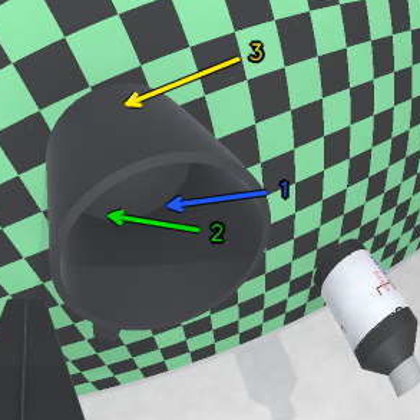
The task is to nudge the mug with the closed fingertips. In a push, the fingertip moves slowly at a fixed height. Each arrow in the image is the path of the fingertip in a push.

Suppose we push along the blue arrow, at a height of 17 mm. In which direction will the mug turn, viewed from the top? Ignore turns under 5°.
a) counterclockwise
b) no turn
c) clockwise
c

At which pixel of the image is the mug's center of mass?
(134, 201)

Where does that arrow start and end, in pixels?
From (265, 192) to (169, 205)
